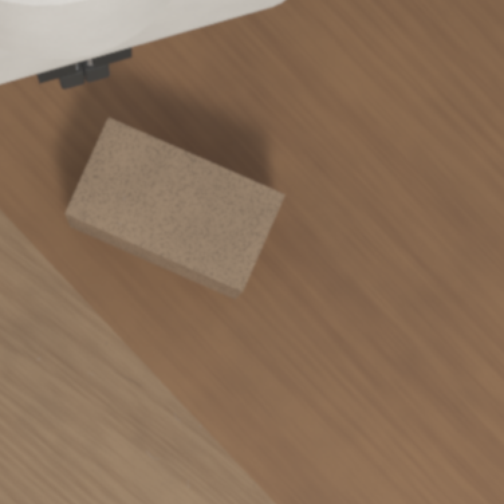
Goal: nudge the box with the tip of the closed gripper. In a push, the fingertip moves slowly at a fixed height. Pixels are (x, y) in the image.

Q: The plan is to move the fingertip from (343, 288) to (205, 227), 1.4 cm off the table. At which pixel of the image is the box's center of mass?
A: (173, 211)

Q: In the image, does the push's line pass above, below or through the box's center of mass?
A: Through it

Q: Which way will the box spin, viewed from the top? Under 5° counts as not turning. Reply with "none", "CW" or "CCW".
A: none
